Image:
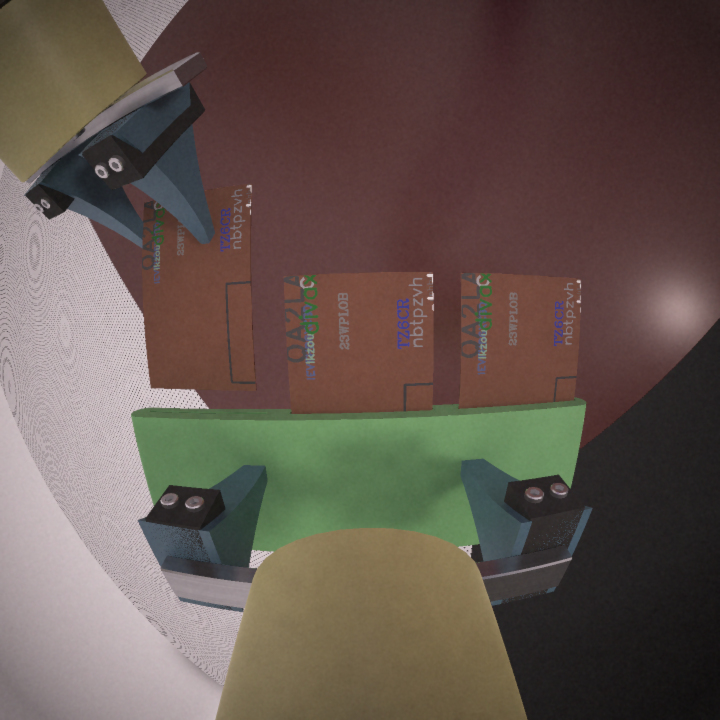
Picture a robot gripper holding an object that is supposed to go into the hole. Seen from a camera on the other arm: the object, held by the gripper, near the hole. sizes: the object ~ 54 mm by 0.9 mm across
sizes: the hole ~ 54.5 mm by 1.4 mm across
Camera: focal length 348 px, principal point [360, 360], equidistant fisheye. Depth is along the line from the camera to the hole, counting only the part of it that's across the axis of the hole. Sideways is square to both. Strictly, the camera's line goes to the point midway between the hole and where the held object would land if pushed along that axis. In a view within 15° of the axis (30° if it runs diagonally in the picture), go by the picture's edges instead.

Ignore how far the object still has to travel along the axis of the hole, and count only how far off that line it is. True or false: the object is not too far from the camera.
False
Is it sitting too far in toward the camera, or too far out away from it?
Too far out away from it
